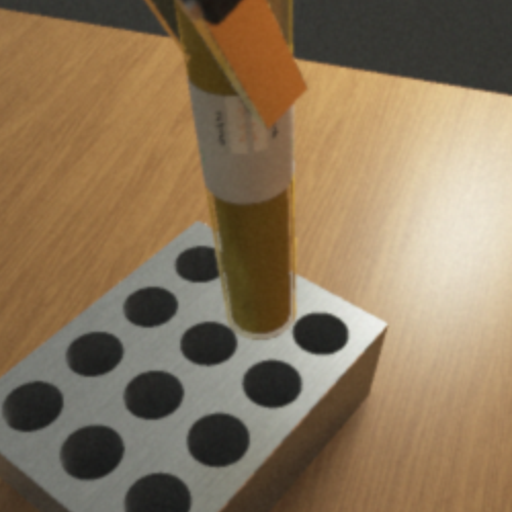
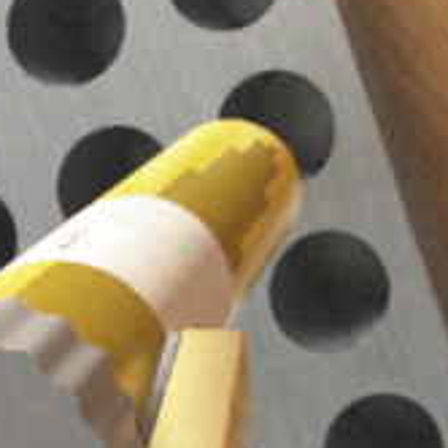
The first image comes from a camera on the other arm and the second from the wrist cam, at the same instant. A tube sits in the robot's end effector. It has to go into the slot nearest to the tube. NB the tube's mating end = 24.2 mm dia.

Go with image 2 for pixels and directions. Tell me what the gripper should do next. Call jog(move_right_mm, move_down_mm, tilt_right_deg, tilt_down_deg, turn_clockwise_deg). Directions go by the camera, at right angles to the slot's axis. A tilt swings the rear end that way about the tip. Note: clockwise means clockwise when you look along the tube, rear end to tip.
jog(-0.2, -5.9, 0, -5, 0)
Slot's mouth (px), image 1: (272, 383)
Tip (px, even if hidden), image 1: (261, 314)
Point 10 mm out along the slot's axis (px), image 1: (273, 368)
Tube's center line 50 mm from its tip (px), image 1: (250, 194)
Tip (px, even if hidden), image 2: (231, 190)
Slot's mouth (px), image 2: (275, 130)
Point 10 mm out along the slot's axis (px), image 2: (267, 135)
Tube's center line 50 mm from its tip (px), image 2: (151, 276)
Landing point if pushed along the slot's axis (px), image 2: (276, 159)
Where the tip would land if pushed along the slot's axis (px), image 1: (260, 389)
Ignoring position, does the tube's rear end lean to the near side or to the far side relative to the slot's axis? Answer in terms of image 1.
Near side
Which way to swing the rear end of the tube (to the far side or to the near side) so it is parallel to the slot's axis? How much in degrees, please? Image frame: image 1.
Far side, 3°
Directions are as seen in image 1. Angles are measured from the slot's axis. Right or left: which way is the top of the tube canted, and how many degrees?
Left, 4 degrees
